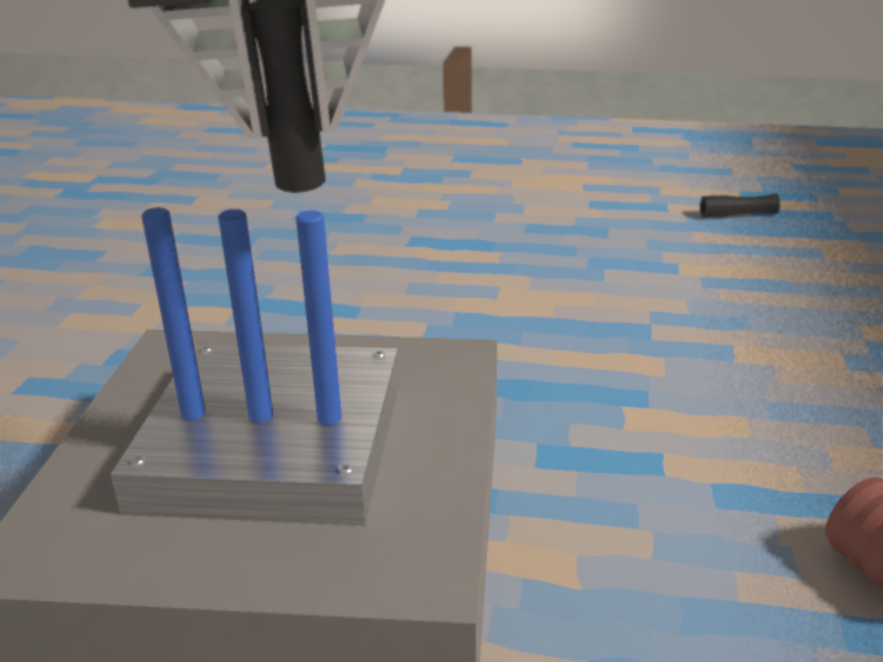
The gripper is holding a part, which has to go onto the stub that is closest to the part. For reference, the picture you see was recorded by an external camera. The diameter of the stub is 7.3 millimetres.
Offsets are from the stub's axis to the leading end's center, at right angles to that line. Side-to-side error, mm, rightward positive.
-1 mm

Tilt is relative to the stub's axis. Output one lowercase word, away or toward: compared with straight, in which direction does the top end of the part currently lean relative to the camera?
toward

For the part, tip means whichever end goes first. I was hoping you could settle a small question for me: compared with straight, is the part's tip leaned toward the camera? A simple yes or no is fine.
No

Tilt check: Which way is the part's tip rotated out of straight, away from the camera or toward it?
The tip is rotated 4° away from the camera.

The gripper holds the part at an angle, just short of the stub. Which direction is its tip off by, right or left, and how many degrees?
Right, 2 degrees

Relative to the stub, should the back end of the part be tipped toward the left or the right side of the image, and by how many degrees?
Toward the right side, 2 degrees

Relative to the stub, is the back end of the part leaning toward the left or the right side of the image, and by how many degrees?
Toward the left side, 2 degrees
